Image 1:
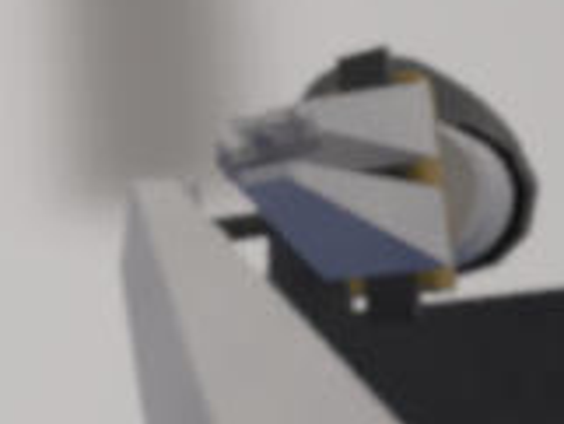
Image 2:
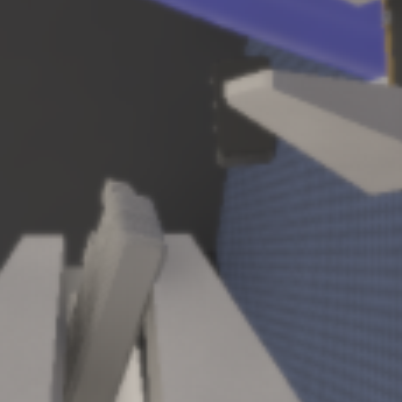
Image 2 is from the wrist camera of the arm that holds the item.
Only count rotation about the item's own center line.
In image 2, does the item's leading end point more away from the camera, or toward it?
away

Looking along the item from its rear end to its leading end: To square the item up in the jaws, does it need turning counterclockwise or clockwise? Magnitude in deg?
counterclockwise, 17 deg

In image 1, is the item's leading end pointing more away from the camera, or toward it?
toward

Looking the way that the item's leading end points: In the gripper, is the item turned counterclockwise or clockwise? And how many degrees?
clockwise, 17 deg

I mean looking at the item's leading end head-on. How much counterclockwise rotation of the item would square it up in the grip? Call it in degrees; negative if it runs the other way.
-17
